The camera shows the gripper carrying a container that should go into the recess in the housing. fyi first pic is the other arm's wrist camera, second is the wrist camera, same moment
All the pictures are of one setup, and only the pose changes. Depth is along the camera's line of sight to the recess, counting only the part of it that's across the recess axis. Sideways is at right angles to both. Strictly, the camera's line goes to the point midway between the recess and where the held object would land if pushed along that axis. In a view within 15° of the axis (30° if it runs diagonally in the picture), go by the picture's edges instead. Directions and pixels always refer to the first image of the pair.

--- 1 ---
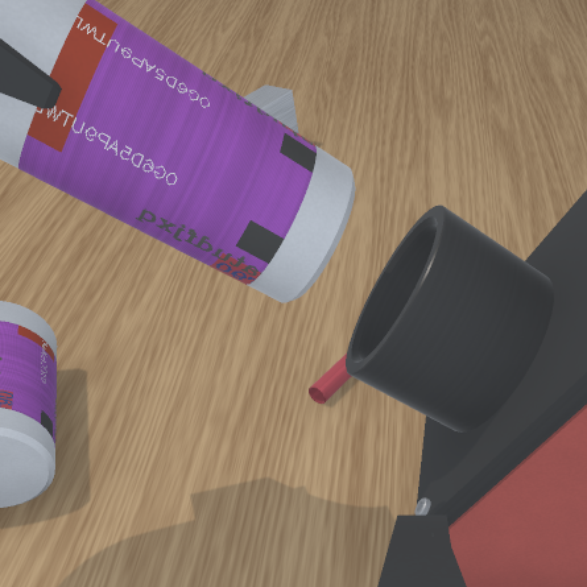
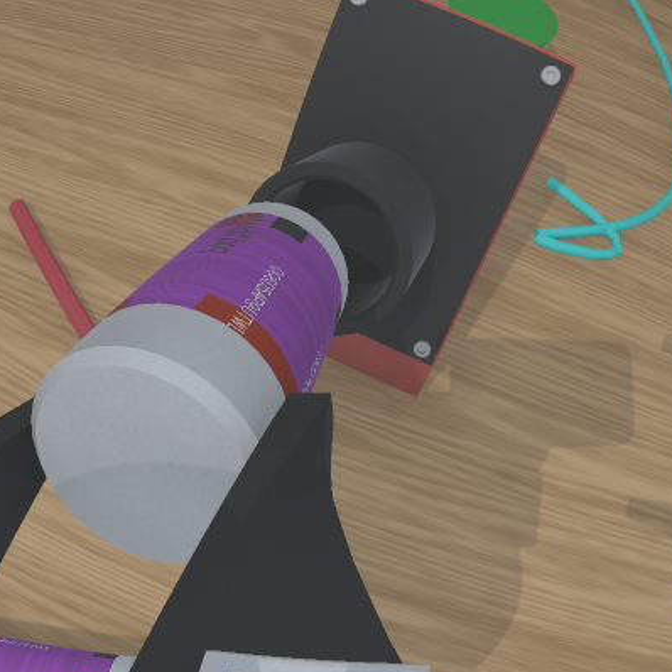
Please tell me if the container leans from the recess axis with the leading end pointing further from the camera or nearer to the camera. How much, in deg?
9° further
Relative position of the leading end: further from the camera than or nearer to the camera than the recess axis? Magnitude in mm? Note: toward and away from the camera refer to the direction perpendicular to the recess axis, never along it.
5.3 mm further
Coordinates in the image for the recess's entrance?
(391, 289)
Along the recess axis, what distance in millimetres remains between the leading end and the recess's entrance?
22.9 mm

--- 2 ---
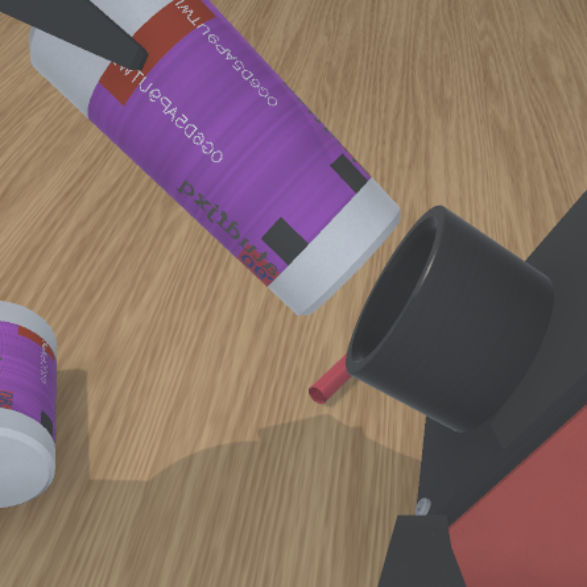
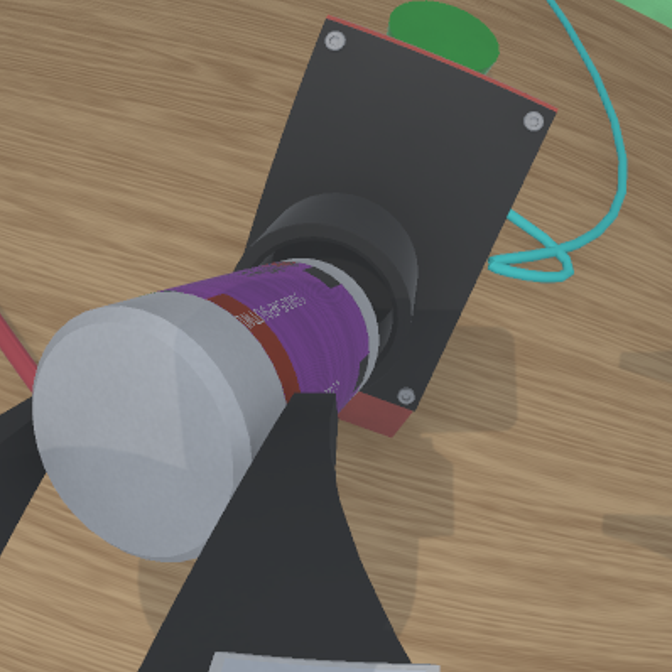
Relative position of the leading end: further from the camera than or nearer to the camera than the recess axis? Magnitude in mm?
0.6 mm further
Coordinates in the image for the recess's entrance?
(391, 289)
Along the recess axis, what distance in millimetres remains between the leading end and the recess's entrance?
12.1 mm

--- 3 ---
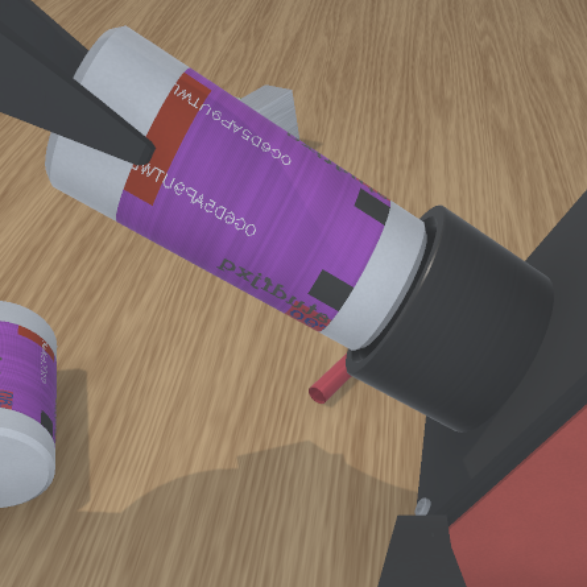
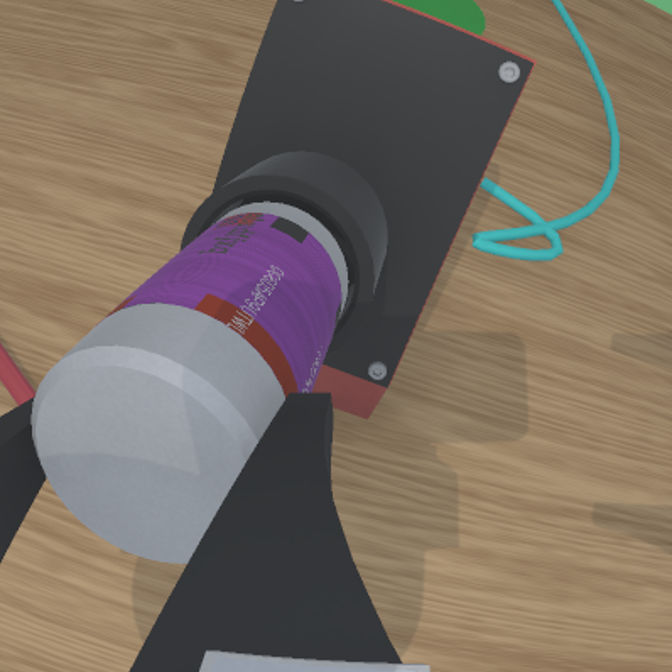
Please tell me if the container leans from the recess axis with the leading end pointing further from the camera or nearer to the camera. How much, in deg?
0°
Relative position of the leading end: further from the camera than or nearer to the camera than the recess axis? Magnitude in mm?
0.0 mm
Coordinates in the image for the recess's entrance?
(391, 289)
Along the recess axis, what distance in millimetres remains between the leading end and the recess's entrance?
0.2 mm
